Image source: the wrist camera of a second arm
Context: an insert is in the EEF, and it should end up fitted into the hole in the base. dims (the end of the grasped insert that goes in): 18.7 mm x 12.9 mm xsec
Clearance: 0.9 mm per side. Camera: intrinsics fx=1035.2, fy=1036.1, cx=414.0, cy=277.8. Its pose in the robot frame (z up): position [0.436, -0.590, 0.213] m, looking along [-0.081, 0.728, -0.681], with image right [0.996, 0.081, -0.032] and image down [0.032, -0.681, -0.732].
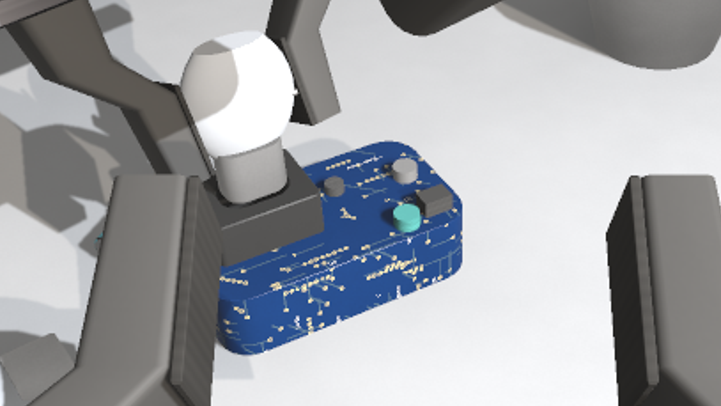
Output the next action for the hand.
It's lined up and straight, so guide it straight in.
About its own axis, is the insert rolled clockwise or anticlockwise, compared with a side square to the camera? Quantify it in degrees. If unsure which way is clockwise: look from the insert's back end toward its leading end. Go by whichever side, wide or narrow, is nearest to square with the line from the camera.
anticlockwise, 16°
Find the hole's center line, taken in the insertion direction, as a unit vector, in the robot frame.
[0.00, 0.00, -1.00]
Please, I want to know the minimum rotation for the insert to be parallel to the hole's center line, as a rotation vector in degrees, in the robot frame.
[0, 0, 0]
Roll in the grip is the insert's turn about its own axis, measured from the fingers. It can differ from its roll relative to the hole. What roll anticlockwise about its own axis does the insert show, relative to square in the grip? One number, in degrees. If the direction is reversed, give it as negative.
-10
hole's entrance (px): (251, 186)
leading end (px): (253, 185)
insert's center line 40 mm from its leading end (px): (231, 60)
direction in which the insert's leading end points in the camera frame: [0.04, 0.73, 0.68]
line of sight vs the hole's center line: 53°
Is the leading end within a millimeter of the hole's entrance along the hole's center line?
yes
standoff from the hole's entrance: 0.2 mm
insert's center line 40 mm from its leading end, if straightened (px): (231, 60)
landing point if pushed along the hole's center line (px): (253, 185)
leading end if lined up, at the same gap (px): (251, 186)
